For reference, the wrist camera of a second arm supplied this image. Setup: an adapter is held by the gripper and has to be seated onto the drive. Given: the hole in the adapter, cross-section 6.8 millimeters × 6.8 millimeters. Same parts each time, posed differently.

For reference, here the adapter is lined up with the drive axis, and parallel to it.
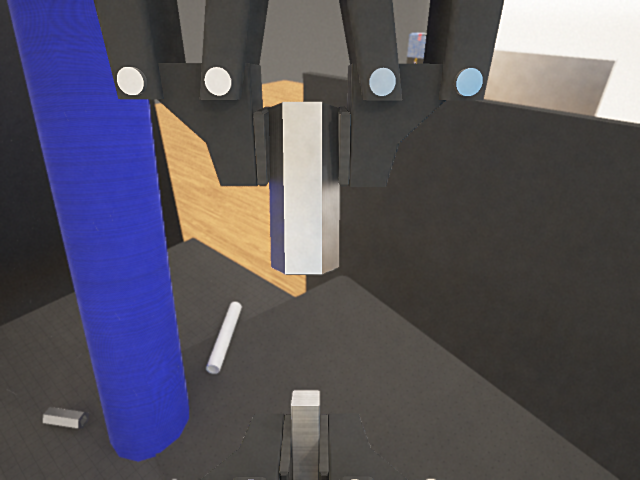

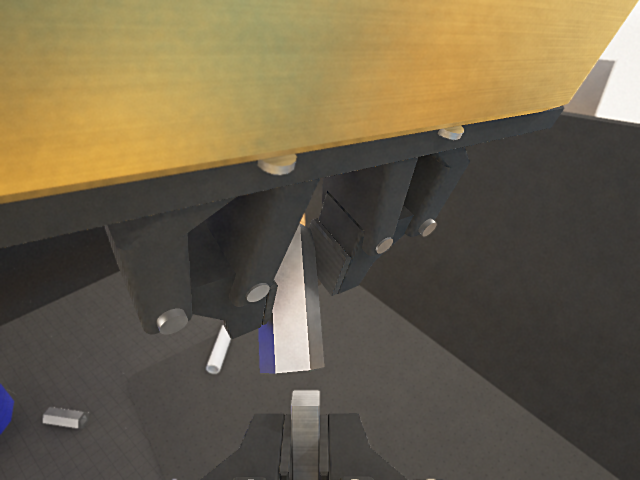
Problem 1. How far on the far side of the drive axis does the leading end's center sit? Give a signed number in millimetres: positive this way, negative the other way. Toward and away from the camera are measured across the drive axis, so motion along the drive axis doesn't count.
0.7
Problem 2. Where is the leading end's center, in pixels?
[292, 371]

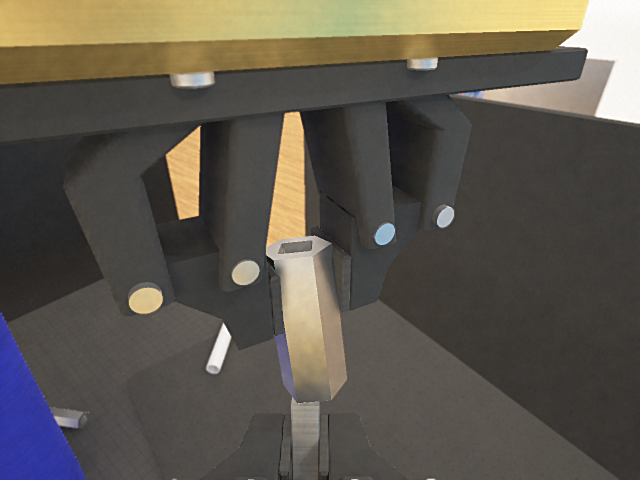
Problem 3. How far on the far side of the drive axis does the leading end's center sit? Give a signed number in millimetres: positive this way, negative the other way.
0.5
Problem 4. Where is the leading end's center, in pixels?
[315, 383]

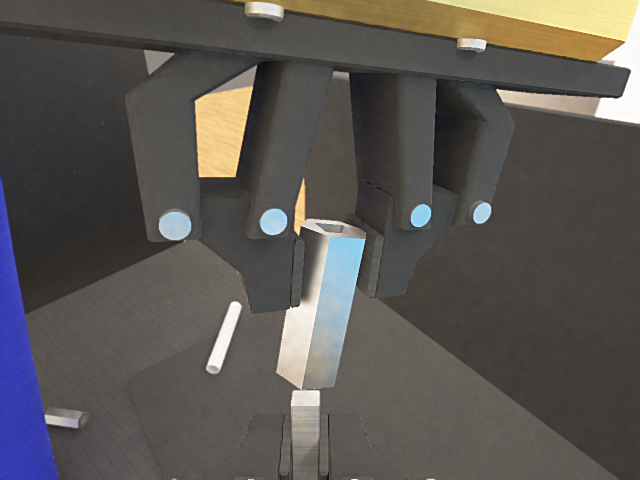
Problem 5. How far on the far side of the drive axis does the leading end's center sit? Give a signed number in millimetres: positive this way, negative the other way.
-1.1
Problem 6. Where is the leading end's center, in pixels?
[308, 371]
